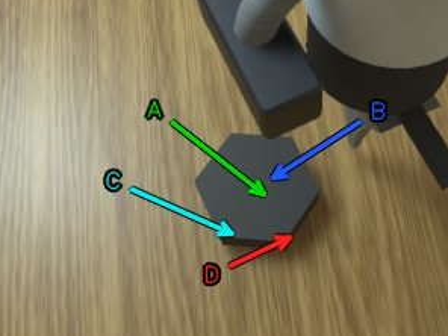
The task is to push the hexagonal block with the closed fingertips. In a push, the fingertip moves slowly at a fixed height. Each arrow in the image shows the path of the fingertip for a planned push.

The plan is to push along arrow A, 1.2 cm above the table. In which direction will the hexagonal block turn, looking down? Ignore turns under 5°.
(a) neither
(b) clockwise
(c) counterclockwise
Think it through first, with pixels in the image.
The push goes from [172, 122] to [263, 193].
In the image, it goes mostly right.
The center of mass is at [257, 190].
The push's line passes through the center of mass.
Pushing right, through the center of mass, slides it with almost no turn.
Answer: a
